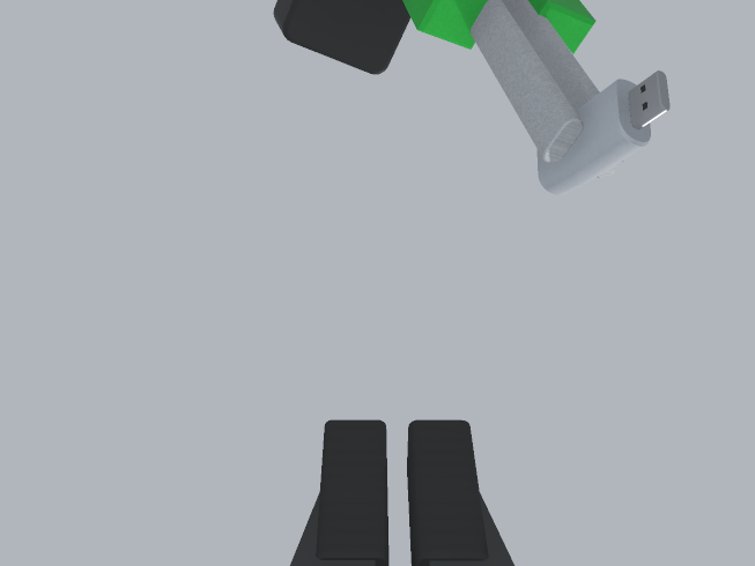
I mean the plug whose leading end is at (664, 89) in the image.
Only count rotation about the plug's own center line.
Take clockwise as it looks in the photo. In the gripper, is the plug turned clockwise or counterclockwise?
clockwise
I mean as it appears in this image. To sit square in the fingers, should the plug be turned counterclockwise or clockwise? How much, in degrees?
4° counterclockwise
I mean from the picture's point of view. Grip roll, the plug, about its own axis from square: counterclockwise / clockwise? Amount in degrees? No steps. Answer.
4° clockwise
